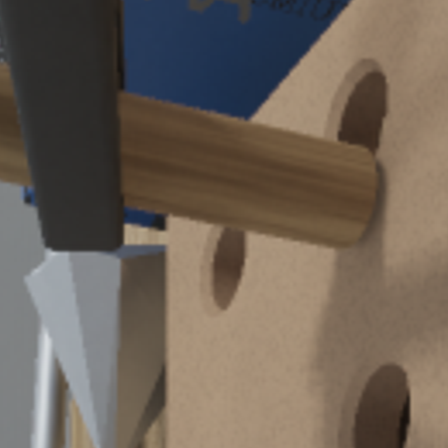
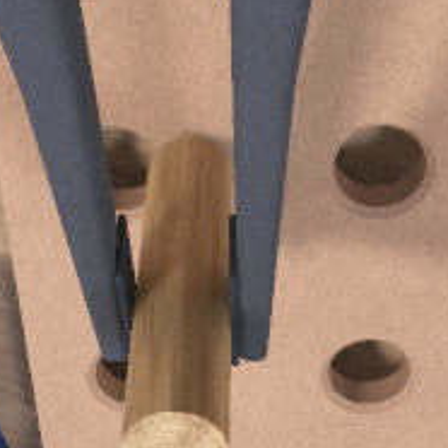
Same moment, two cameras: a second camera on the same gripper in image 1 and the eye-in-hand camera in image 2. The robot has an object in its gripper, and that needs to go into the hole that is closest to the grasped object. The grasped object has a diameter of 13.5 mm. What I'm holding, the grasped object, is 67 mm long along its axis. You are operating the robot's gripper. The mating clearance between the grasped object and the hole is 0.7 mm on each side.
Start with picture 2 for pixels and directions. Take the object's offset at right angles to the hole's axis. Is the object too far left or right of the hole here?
right

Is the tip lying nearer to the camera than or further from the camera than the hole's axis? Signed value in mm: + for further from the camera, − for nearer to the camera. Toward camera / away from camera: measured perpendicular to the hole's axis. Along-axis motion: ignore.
-2.7

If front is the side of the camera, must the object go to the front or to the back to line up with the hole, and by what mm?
To the back, 2.7 mm.
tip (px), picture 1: (349,198)
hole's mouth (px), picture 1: (354,124)
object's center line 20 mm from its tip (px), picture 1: (208,167)
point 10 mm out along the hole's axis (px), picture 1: (286,108)
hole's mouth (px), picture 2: (116,175)
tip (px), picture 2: (190,175)
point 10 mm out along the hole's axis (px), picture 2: (111,209)
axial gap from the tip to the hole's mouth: 1.8 mm
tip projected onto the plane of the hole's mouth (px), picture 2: (190,169)
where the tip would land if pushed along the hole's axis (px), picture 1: (362,201)

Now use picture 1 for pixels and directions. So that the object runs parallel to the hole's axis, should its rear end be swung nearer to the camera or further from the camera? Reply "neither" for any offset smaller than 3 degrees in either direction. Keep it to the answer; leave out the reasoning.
neither
